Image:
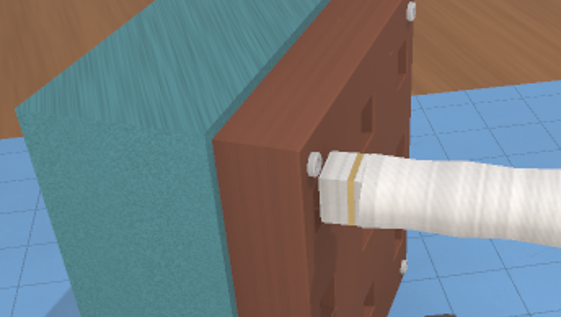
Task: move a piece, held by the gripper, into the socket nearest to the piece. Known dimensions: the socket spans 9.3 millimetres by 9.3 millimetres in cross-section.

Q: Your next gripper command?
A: Swing the piece's rear end 3.1° down in the image and 3.9° towards the camera, pivoting on its leading end. Move the piece 3 mm down in the image and 2 mm away from the camera. Then slide it straight in.
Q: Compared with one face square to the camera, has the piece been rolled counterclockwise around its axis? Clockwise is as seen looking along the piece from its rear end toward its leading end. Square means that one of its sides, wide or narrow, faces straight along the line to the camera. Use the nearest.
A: yes
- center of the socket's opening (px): (323, 200)
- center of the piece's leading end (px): (325, 186)
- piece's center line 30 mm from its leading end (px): (497, 202)
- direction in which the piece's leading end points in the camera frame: [-0.97, -0.11, 0.20]
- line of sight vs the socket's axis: 73.5°
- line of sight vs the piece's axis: 77.4°
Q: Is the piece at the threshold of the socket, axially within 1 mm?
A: yes
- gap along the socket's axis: 1 mm
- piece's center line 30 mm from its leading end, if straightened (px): (495, 211)
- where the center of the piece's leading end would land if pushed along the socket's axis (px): (322, 185)
